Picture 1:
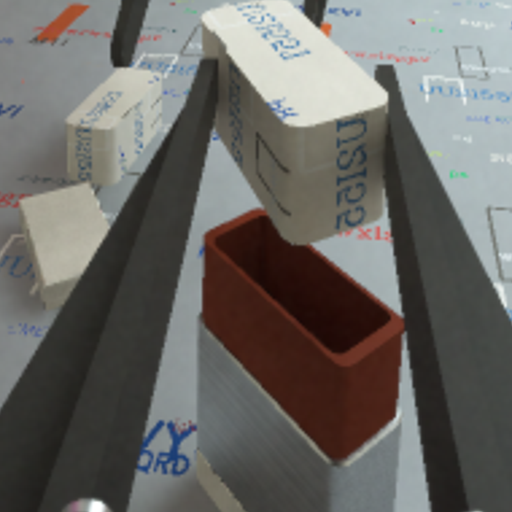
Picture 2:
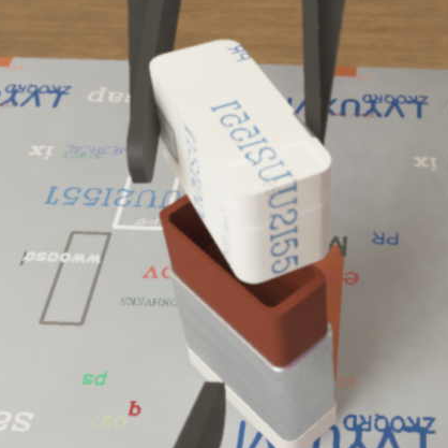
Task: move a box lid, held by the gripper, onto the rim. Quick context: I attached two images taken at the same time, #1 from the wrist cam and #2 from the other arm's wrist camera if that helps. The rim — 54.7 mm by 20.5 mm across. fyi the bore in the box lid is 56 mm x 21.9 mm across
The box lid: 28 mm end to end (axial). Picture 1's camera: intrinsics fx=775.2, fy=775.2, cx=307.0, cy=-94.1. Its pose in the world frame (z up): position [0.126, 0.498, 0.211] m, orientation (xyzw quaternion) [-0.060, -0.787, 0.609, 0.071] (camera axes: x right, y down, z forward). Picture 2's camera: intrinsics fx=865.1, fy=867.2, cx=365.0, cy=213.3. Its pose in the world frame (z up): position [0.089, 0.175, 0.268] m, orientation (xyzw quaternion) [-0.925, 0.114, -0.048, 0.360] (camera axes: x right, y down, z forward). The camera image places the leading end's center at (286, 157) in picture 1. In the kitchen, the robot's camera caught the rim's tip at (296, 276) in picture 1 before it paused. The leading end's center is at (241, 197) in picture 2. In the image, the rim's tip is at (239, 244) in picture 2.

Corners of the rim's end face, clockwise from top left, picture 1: (198, 235), (261, 205), (410, 323), (344, 371)
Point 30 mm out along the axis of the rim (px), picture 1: (301, 167)
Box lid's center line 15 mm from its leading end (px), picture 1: (286, 103)
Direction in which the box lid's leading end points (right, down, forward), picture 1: [0.00, 0.95, 0.31]
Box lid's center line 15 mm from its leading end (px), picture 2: (238, 153)
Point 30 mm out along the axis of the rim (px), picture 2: (228, 170)
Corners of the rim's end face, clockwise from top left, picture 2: (154, 213), (209, 179), (330, 278), (275, 320)
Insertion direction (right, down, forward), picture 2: [-0.01, 0.68, 0.74]
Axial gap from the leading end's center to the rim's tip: 0.028 m
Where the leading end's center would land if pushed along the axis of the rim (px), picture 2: (251, 265)
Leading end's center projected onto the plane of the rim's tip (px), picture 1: (283, 254)
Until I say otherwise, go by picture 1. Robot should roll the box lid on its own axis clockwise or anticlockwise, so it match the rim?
anticlockwise
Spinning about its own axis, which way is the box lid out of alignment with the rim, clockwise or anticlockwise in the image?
It's out clockwise.
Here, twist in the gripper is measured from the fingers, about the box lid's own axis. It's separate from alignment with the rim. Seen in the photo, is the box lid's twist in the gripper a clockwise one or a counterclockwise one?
It's a counterclockwise twist.
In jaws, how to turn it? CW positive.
+26°
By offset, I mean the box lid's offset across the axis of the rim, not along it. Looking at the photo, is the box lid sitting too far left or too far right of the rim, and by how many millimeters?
Too far left, 4 mm
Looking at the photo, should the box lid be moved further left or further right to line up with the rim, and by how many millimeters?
Further right, 4 mm
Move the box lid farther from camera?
No
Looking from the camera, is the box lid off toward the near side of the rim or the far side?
Far side
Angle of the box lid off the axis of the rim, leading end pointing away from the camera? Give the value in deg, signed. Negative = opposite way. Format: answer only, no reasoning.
4
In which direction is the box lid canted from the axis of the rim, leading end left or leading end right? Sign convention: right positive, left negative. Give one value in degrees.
2
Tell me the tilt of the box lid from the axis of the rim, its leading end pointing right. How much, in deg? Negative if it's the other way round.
2
